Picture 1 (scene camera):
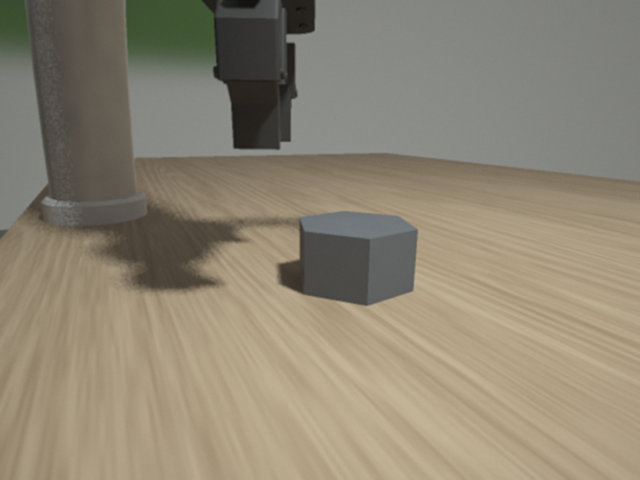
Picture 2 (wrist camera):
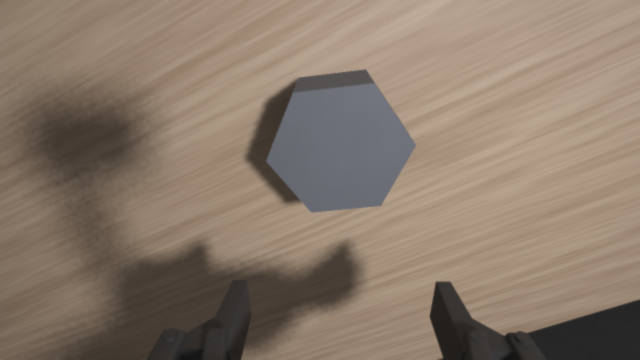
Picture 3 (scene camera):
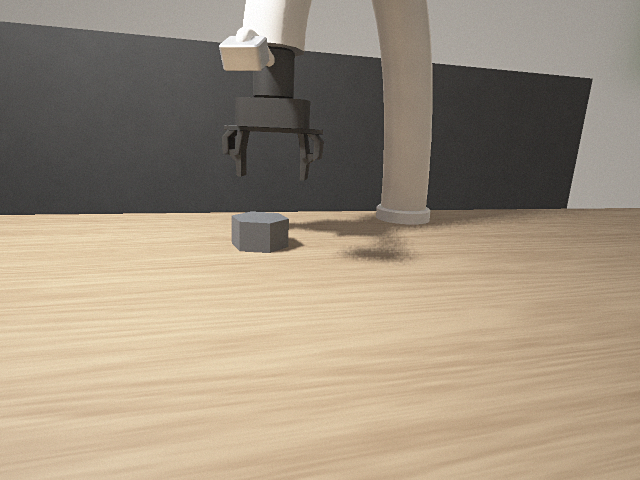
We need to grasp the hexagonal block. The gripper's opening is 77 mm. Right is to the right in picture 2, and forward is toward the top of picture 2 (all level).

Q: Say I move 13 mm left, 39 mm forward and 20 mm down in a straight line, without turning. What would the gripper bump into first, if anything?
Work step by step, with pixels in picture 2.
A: Path of the gripper's tip: [340, 299] to [309, 195]
Height above the table: 78 mm to 58 mm
Nothing is in the way.
Answer: Nothing
